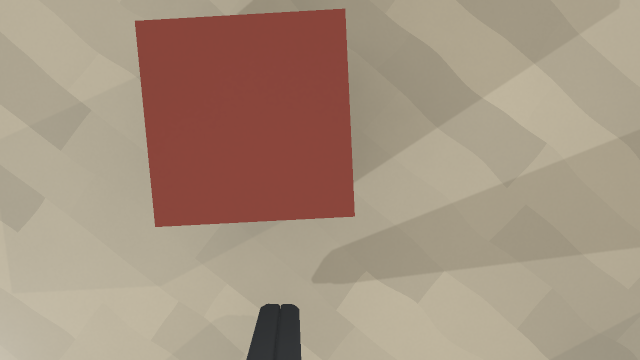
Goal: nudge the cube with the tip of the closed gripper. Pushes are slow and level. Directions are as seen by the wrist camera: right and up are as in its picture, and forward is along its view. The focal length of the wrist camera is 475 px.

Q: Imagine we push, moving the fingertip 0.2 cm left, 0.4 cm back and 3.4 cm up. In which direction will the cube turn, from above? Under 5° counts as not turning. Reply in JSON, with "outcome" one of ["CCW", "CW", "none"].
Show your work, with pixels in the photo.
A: The push goes from [280, 310] to [271, 176].
In the photo, it goes mostly up.
The center of mass is at [260, 121]. Projected to the push's height, it's at [266, 121].
The push's line passes through the center of mass.
Pushing up, through the center of mass, slides it with almost no turn.
Answer: {"outcome": "none"}
